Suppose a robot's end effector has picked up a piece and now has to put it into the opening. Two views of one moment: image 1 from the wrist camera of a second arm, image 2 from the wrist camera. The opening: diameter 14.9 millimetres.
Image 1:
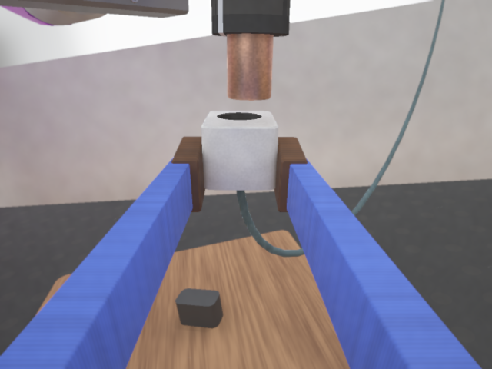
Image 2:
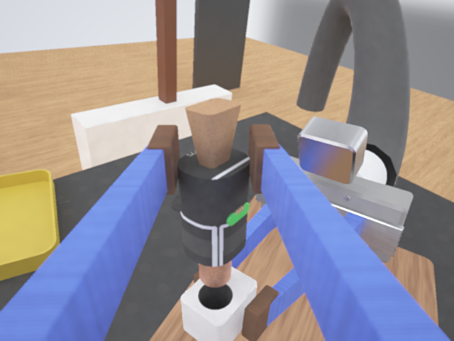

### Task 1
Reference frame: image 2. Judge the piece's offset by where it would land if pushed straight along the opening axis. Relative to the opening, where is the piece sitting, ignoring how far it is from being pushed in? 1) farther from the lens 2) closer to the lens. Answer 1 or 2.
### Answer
1
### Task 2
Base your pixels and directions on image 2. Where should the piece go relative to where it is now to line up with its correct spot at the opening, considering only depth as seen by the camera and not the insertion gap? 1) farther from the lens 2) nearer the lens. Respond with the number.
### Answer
2
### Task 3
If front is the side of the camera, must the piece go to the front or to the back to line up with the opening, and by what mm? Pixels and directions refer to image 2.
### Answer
To the front, 5 mm.
